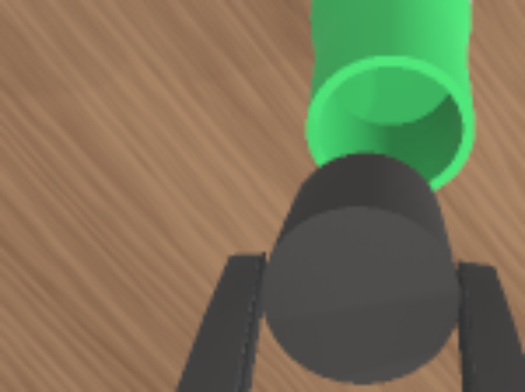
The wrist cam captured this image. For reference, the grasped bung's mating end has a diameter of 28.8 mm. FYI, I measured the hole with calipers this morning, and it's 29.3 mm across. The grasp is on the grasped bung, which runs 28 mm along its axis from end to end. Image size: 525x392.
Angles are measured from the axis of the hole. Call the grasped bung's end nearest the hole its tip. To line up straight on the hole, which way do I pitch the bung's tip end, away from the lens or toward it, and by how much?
Toward the lens, 10.8°

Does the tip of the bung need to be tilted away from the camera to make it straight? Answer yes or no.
no

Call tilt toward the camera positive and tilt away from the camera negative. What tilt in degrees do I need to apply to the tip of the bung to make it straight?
+10.8°

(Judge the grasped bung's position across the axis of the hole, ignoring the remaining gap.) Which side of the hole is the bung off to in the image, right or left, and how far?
Left, 4.2 mm

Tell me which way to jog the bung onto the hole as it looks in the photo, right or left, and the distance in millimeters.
Right, 4.2 millimeters
